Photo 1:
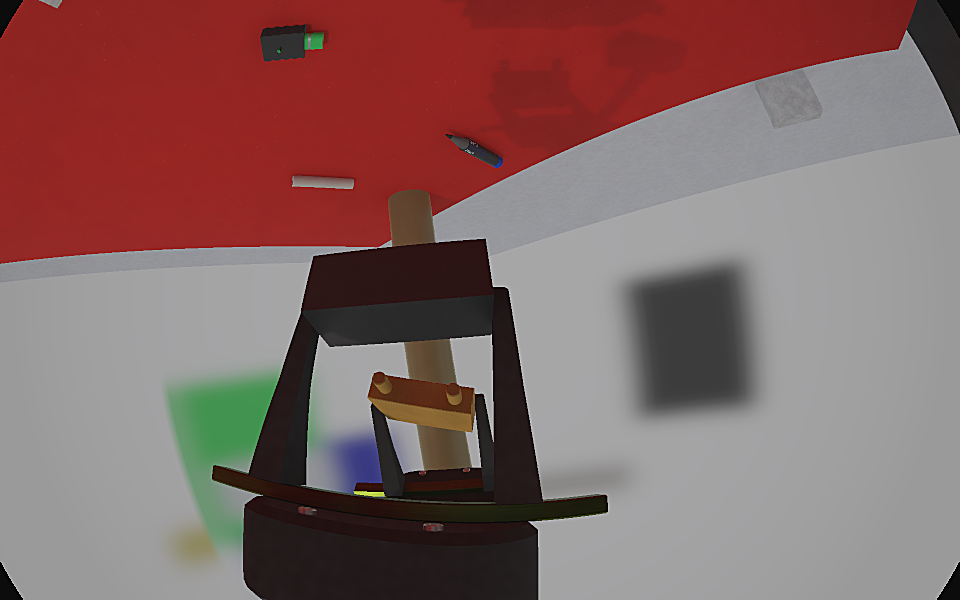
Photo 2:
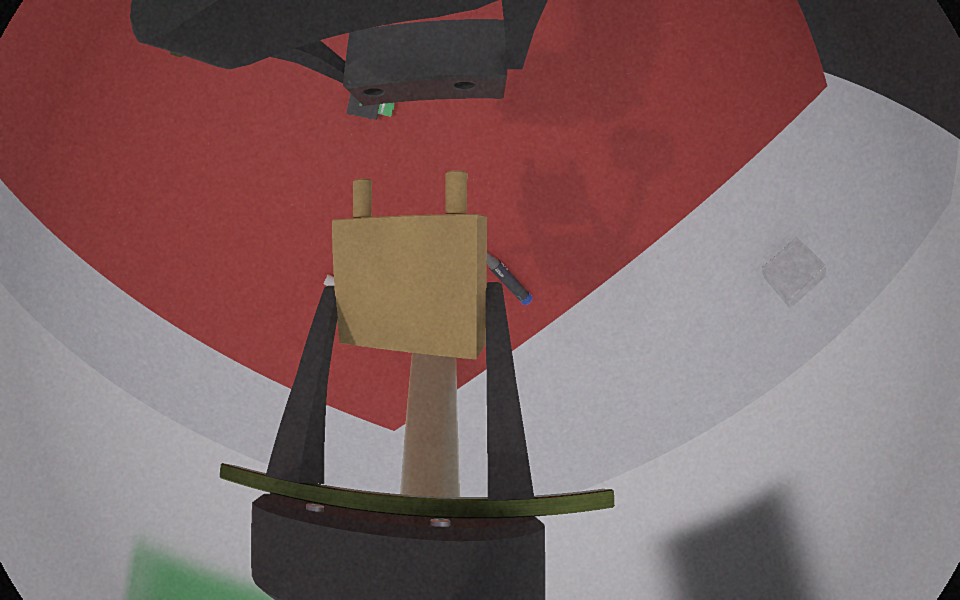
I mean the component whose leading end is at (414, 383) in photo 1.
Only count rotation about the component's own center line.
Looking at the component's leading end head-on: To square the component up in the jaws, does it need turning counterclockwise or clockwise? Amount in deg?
counterclockwise, 13 degrees
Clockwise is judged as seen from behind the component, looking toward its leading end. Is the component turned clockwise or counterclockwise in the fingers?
counterclockwise
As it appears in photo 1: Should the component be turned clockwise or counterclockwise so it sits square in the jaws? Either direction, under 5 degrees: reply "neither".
counterclockwise
